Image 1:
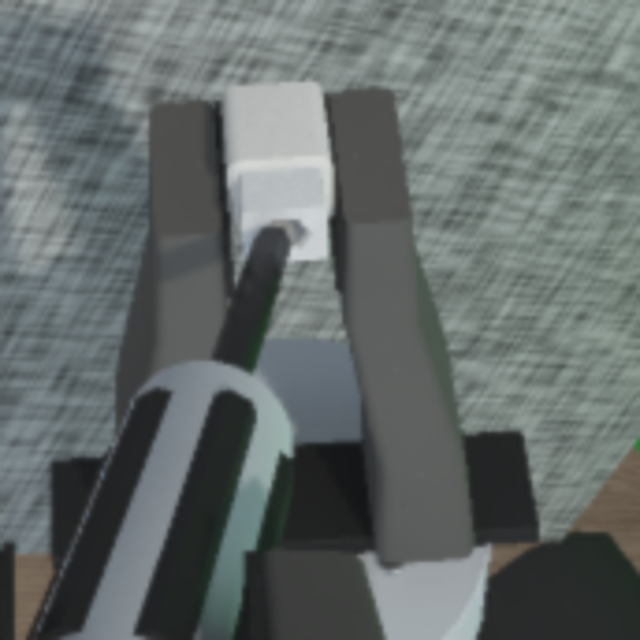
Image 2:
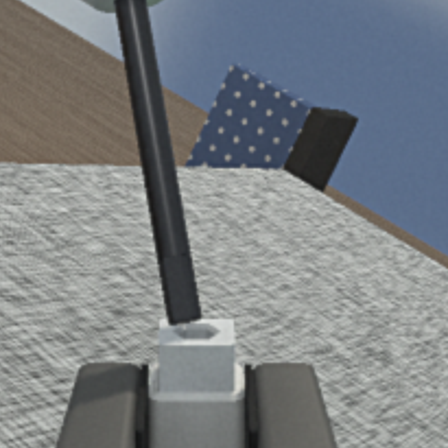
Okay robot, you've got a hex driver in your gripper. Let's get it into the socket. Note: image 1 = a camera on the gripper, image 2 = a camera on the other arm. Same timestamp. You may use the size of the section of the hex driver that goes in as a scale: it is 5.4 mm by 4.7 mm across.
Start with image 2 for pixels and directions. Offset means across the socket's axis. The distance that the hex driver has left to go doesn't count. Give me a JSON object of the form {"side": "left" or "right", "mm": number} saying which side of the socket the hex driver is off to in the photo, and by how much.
{"side": "left", "mm": 2}

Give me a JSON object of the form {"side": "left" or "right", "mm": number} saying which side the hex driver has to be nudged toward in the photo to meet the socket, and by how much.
{"side": "right", "mm": 2}

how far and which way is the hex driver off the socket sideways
2 mm left

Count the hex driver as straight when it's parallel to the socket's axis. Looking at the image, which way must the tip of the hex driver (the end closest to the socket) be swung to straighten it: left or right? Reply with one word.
left

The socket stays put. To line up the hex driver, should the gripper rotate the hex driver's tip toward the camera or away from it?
Rotate the tip 26° away from the camera.

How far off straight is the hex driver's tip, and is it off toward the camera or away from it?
26°, toward the camera
